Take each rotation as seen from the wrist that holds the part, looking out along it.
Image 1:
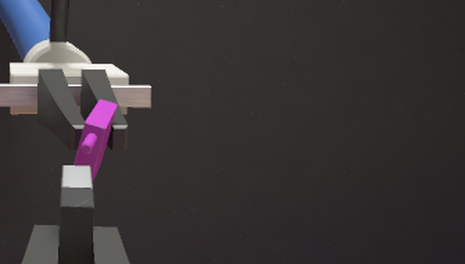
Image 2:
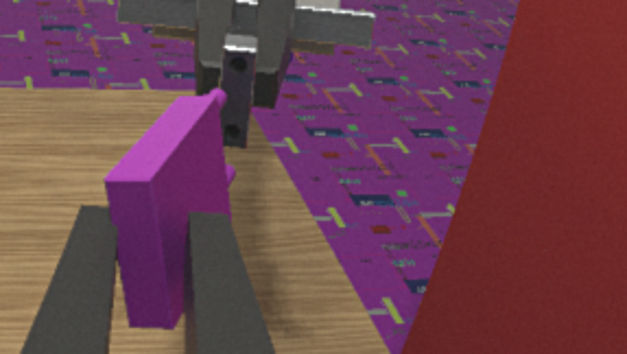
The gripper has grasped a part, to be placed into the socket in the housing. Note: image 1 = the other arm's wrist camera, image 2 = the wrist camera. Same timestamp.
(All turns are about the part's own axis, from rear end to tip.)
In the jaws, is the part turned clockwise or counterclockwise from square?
counterclockwise
